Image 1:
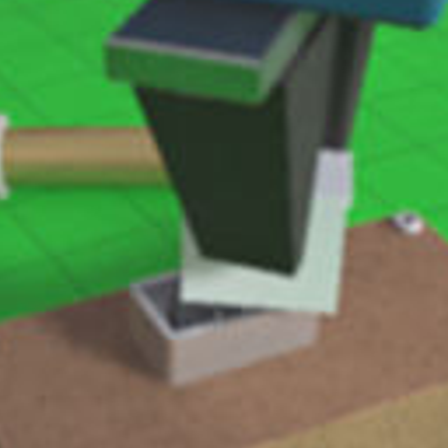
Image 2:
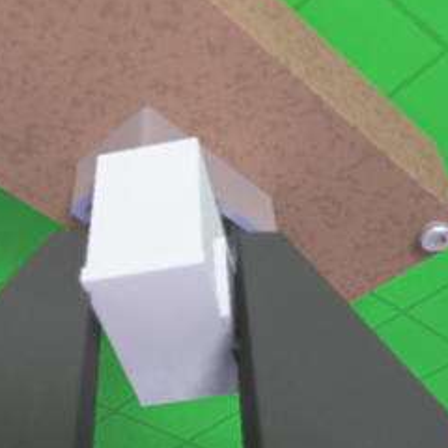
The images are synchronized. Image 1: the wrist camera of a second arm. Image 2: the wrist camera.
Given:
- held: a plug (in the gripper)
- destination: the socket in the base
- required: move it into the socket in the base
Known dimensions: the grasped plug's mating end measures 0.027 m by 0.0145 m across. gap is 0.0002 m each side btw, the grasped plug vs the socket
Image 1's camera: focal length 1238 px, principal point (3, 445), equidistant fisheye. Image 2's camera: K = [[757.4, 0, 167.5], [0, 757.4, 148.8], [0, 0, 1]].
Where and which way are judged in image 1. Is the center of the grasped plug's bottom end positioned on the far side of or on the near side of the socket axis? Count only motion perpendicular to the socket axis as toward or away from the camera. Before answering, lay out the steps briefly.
Image 1: leading end at (261, 283), socket at (224, 290)
Image 2: leading end at (169, 210), socket at (176, 228)
Let g be the gap along the axis, d the offset away from image 1's camera, and s the offset to the right in image 1
s ≈ 6.6 mm
In image 1 it looks 1.5 mm out along the axis: 0.81 g + 0.59 d - 0.01 s = 1.5
In image 2 it looks -1.1 mm across the axis (right is positive): -0.96 d - 0.27 s = -1.1
Solving: g = 2.5 mm, d = -0.7 mm
So: near side

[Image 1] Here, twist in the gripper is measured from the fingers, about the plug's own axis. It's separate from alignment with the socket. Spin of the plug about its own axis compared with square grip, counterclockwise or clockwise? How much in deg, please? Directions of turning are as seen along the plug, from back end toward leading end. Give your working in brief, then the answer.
Across its leading end, its midline runs from (186, 277) to (336, 290)
Square in the fingers, that would run from (190, 267) to (333, 300)
So it's rolled about 14° counterclockwise
So: counterclockwise, 14°

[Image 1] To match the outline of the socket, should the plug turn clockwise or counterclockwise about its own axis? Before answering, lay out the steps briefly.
Across its leading end, its midline runs from (186, 277) to (336, 290)
Matched to the socket, that would run from (194, 302) to (324, 265)
So it's rolled about 33° clockwise
So: counterclockwise

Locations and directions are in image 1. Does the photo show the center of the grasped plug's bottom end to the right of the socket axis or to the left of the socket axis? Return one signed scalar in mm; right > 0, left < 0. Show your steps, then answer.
Leading end at (261, 283), socket at (224, 290)
Gap along the axis ≈ 2.4 mm
Pushed straight in, it lands at (260, 294)
Its miss has a component of 36.3 px right
Scale that way ≈ 5.52 px/mm
Offset = 36.3 / 5.52 = 6.6 mm
So: 6.6
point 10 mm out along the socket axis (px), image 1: (225, 244)
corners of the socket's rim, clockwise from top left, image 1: (138, 287), (269, 250), (310, 293), (174, 333)
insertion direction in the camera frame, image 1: [0.08, 0.73, 0.68]
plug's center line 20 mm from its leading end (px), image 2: (169, 316)
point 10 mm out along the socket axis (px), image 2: (177, 276)
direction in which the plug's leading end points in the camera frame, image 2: [0.00, -0.65, 0.76]
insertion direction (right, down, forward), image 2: [0.00, -0.65, 0.76]
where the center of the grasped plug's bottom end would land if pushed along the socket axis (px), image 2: (169, 199)
